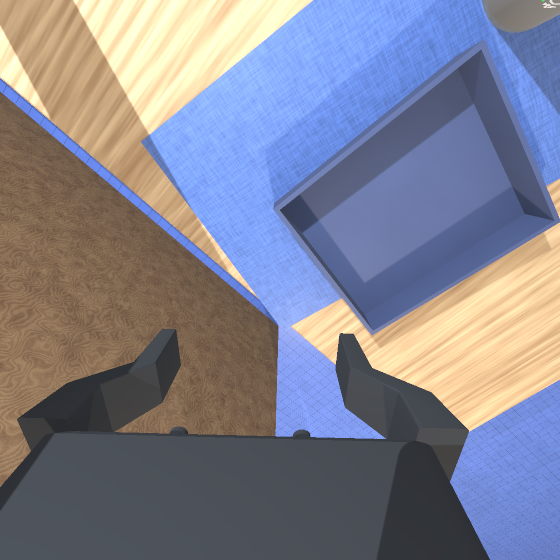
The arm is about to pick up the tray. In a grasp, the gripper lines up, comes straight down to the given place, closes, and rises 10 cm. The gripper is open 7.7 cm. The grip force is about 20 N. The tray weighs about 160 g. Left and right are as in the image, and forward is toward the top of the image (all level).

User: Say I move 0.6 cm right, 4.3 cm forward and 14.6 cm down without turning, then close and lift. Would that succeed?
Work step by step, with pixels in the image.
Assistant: Open fingertips: [233, 209] and [319, 211]
Their height above the table: 2.0 cm
Way in: clear.
The fingers overlap it by 1.6 cm from their tips.
Width at the pads: 1.5 cm
Once gripped, the pads press on it about 20° from head-on.
Weight: about 160 g
Center of mass: [405, 210], 11.3 cm horizontally from the middle of where it's gripped
The pads can hold that.
Answer: Yes
